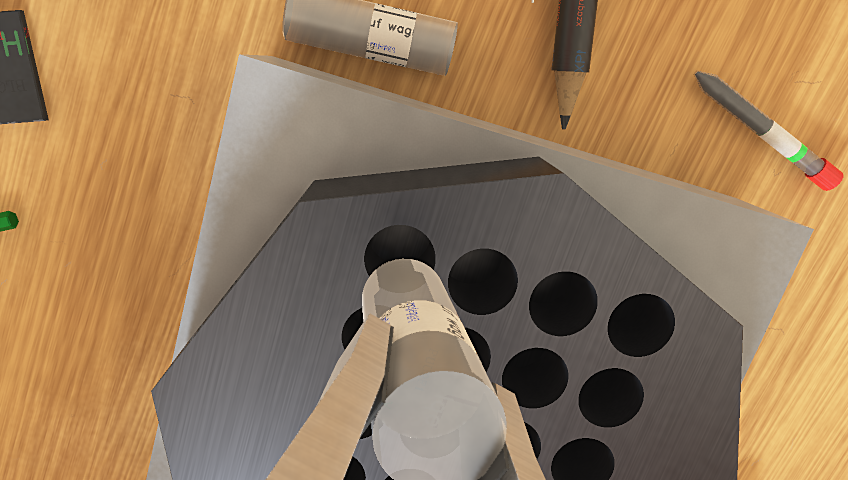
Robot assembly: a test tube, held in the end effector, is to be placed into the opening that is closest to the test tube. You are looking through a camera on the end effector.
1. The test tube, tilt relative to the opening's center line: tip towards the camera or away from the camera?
away
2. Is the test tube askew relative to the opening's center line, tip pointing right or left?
left
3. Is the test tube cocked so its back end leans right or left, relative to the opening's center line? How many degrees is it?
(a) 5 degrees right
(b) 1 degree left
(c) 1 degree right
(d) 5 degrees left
a
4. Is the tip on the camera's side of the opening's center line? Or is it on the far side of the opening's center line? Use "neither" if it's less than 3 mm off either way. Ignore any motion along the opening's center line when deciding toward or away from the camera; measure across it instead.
neither
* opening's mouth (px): (399, 259)
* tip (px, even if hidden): (403, 297)
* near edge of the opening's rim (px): (399, 224)
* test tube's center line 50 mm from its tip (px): (423, 370)
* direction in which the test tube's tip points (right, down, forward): [-0.12, -0.24, 0.96]
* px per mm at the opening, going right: 2.8
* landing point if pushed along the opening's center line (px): (402, 260)
